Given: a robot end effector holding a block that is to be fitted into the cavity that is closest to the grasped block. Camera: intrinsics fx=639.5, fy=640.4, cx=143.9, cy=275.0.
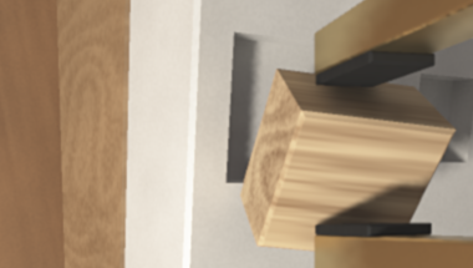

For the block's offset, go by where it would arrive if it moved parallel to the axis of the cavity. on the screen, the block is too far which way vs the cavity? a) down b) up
a

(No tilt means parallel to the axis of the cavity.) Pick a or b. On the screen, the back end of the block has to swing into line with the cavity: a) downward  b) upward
b

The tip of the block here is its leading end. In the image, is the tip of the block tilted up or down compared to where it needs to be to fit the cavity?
up

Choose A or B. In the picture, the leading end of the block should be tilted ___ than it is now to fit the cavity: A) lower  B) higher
A

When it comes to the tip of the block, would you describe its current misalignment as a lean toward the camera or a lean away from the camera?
Away

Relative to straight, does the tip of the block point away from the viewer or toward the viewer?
away

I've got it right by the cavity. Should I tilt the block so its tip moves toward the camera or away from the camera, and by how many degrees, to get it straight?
Tip toward the camera, 22.8°
